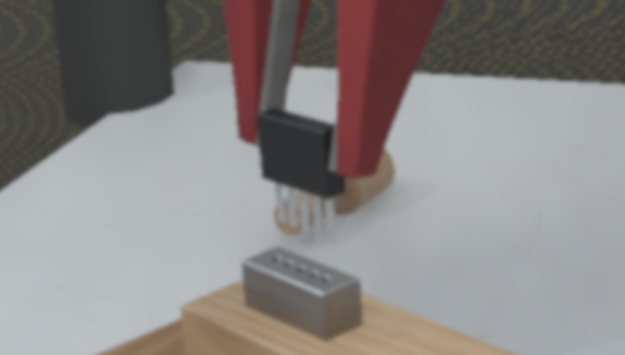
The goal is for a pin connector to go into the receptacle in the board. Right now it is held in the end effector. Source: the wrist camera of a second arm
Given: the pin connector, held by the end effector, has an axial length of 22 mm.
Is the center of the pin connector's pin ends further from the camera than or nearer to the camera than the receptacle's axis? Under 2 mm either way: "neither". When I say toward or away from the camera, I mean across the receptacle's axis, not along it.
Further
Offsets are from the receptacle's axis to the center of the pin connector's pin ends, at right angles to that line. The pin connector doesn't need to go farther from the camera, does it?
No, it doesn't.
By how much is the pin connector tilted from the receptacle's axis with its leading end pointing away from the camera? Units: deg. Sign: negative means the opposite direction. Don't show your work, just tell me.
-1
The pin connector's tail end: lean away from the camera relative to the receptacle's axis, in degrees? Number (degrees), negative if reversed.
1
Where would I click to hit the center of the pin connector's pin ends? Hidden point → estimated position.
[306, 230]
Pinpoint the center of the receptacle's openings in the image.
[299, 268]
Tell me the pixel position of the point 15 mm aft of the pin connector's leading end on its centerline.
[300, 155]
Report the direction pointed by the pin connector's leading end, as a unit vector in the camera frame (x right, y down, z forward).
[0.13, 0.91, 0.40]
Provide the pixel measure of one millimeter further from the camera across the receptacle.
2.2
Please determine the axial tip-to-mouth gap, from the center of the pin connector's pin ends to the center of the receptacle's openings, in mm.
5.6
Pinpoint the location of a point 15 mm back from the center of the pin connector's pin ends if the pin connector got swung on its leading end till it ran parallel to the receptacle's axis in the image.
[300, 156]
